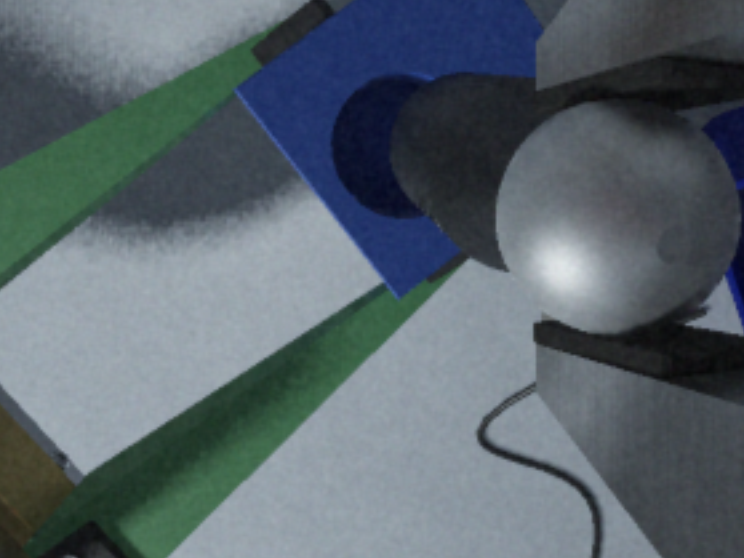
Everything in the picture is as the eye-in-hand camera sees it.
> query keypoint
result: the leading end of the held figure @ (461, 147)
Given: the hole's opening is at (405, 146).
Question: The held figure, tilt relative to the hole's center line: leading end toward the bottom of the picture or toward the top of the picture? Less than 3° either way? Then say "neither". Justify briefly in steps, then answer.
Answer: Leading end at (461, 147)
50 mm back along its center line: (628, 224)
If it were straight, that would be at (593, 151)
The difference has a component of 73.7 px toward the bottom of the picture
At about 13.45 px/mm, that's 73.7 / 13.45 = 5.5 mm
Its rear end leans asin(5.5 / 50) = 6° that way, so its leading end points toward the top of the picture
So: up
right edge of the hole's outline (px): (476, 145)
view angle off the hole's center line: 7°
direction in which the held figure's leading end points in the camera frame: [-0.22, -0.21, 0.95]

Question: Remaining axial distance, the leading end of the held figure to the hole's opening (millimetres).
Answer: Unclear from nearly end-on: roughly 7 to 20 mm. A side view would settle it.
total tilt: 7°
